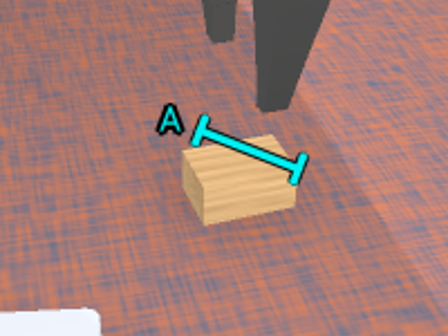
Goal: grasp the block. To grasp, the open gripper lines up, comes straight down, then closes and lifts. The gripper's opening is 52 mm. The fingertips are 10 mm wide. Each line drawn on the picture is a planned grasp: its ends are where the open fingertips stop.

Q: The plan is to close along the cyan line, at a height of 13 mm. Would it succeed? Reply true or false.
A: false
